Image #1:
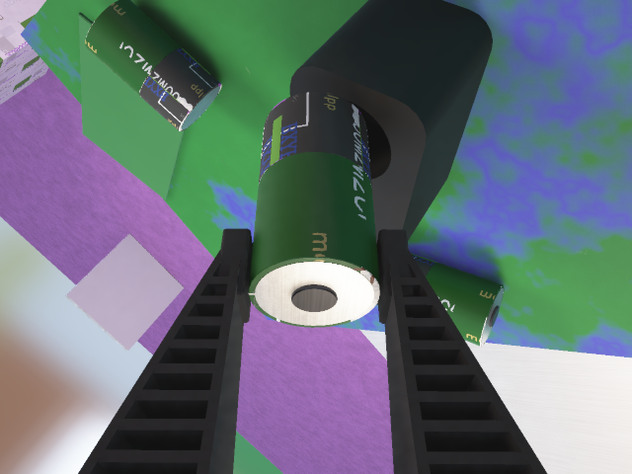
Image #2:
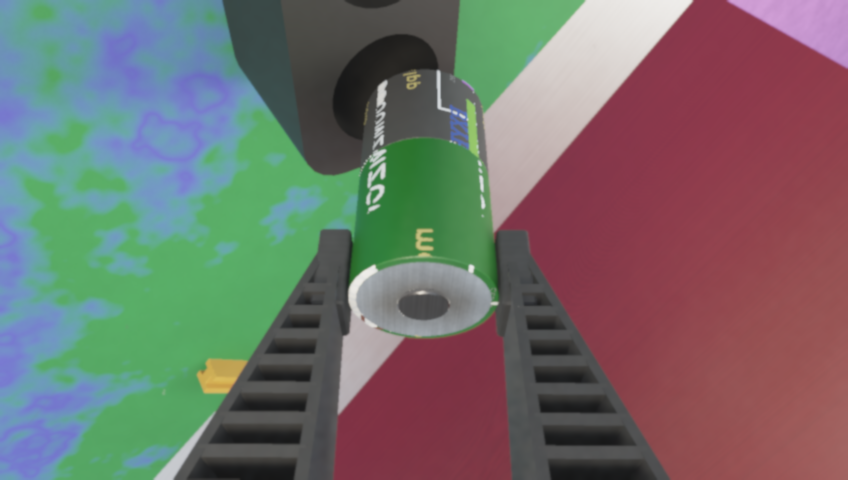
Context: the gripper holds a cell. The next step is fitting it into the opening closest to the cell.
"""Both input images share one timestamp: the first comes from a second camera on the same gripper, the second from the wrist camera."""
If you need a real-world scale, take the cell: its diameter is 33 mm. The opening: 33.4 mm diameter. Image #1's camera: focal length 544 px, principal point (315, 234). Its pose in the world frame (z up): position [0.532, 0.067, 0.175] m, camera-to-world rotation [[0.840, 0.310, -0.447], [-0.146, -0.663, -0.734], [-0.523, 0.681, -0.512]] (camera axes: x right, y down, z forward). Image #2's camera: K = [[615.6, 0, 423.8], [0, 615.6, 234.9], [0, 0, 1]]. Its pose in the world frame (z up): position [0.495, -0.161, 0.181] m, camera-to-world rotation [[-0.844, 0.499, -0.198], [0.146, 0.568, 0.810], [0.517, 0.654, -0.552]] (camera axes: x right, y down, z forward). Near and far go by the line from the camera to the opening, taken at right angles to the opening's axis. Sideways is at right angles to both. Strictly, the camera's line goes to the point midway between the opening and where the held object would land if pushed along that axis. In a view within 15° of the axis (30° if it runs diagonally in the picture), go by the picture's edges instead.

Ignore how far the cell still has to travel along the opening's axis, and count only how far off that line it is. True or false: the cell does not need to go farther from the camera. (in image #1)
False
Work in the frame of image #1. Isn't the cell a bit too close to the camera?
Yes
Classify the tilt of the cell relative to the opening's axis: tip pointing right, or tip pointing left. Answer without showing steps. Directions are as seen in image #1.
left
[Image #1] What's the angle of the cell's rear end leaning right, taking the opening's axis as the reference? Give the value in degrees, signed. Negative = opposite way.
27
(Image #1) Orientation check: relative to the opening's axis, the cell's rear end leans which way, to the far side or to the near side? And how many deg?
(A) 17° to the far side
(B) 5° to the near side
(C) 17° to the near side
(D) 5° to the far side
C
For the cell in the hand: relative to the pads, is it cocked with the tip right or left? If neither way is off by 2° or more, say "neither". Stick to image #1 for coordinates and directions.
neither
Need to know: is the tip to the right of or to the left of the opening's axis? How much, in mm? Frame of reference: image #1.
left, 9.1 mm
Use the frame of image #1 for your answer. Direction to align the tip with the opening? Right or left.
right
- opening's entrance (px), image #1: (346, 140)
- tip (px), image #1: (315, 133)
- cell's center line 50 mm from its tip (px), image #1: (314, 260)
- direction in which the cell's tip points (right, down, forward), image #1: [0.00, -0.78, 0.62]
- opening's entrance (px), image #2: (387, 90)
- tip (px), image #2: (424, 117)
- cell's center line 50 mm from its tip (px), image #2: (423, 261)
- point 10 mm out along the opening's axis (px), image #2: (405, 110)
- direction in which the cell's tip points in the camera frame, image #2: [0.00, -0.78, 0.62]
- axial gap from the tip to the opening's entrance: 8.4 mm
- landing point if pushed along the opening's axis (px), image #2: (409, 101)
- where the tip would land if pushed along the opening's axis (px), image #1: (328, 118)
